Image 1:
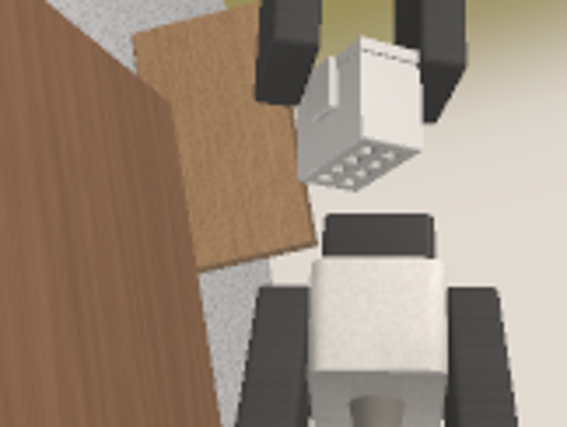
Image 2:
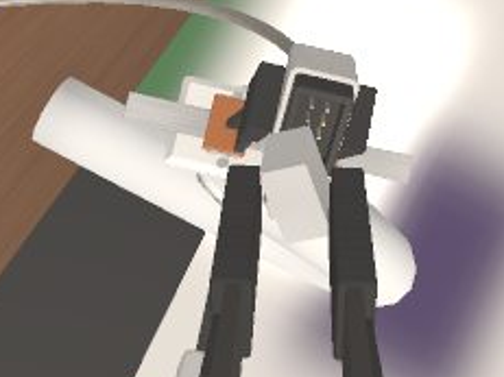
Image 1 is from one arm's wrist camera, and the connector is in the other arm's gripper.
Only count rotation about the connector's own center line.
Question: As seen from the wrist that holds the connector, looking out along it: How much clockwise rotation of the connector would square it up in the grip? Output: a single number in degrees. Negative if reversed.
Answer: 18.4

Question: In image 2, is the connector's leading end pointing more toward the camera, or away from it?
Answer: Away
